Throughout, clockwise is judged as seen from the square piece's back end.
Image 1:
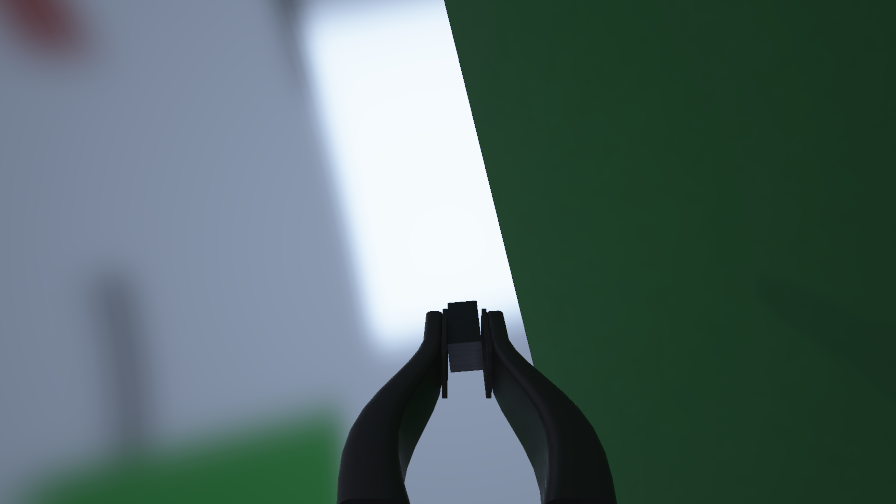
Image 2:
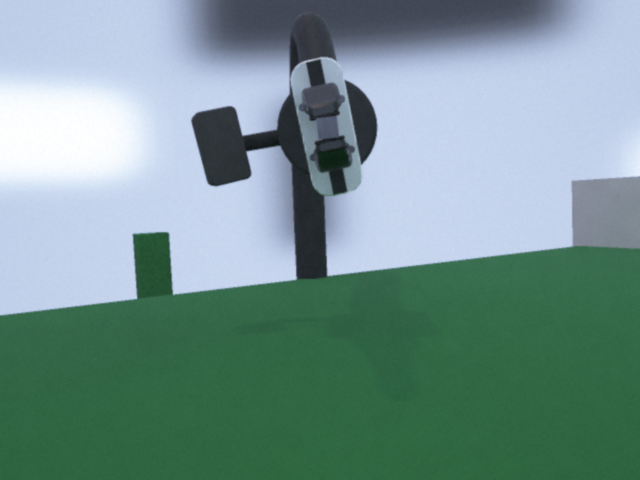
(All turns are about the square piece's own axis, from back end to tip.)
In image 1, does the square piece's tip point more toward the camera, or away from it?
Away
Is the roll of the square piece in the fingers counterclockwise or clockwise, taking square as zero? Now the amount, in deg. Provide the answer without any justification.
5° counterclockwise
